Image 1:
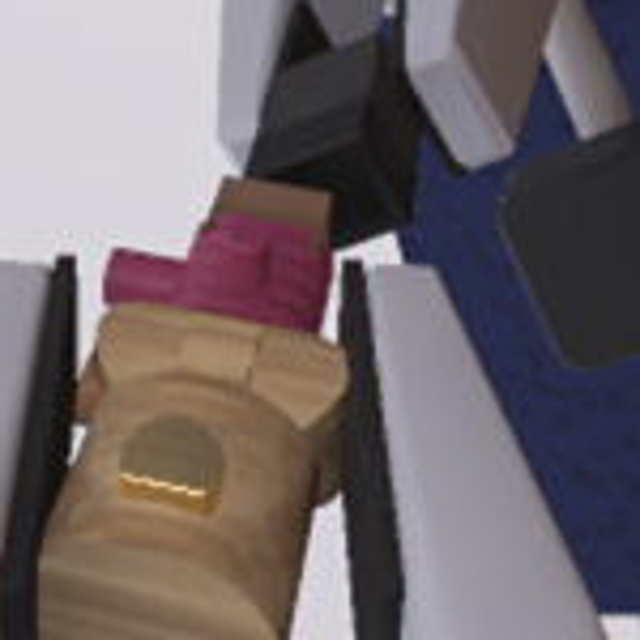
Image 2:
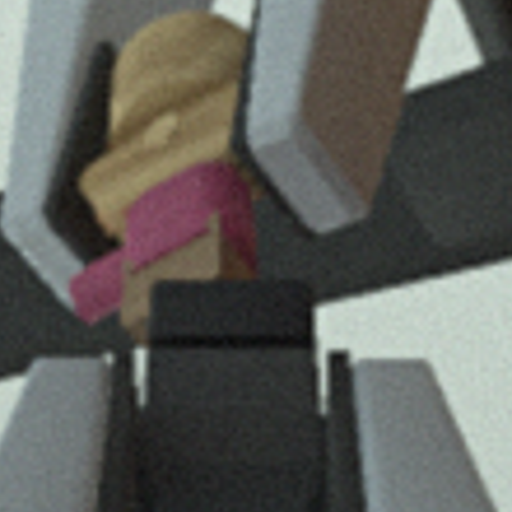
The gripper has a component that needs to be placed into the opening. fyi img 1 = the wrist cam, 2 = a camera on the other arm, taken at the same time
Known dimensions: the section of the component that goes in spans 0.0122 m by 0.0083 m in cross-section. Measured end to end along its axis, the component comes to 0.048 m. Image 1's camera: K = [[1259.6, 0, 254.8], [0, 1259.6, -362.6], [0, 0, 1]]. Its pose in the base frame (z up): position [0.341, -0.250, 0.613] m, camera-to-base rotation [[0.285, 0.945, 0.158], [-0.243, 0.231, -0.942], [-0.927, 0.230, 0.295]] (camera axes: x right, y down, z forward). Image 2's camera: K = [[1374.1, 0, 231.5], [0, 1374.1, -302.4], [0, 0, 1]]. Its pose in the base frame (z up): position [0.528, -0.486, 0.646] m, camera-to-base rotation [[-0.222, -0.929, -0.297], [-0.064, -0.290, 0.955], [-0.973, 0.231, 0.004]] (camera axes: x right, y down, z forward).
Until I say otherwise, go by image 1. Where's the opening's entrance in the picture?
[325, 204]
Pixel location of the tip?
[276, 214]
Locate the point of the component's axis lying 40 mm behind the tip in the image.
[176, 543]
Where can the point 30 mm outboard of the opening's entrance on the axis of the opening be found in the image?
[283, 419]
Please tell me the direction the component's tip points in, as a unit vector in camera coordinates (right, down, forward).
[0.22, -0.23, 0.95]
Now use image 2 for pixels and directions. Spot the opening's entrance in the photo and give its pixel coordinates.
[231, 327]
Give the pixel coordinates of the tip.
[191, 326]
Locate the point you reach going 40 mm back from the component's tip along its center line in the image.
[187, 104]
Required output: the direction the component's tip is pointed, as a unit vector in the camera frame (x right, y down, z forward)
[0.04, 0.30, -0.95]
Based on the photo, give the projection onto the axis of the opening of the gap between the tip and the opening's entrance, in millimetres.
3.3 mm
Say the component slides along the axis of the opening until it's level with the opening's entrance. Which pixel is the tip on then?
[190, 350]
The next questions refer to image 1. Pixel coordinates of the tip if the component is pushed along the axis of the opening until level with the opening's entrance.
[281, 195]
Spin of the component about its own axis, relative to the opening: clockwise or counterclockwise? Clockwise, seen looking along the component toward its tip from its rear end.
clockwise
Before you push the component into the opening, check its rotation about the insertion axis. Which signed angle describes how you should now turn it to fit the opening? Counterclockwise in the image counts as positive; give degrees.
+32°
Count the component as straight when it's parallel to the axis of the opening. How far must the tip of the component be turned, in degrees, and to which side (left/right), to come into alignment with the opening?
2 degrees, left
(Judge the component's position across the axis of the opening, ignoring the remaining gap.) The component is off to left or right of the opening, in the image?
Left
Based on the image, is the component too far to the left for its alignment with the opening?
Yes
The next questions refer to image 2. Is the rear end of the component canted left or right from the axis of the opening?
left
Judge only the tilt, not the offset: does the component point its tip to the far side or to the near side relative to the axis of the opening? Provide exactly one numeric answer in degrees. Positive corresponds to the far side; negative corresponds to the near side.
0
